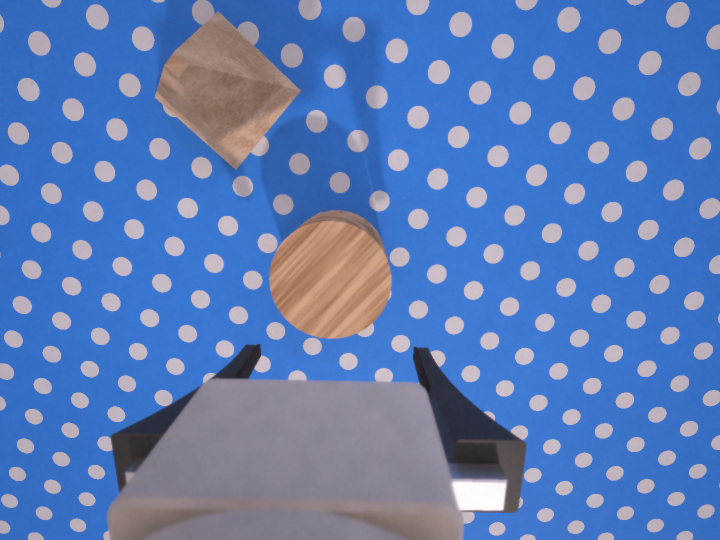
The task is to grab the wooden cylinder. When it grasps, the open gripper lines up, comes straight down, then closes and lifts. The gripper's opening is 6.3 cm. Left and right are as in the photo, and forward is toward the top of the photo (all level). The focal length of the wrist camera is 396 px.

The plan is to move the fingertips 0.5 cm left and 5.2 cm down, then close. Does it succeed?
No

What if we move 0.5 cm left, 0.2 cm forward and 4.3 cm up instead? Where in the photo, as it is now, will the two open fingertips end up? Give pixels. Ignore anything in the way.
[209, 405] and [413, 409]

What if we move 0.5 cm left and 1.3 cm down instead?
[256, 337] and [398, 339]
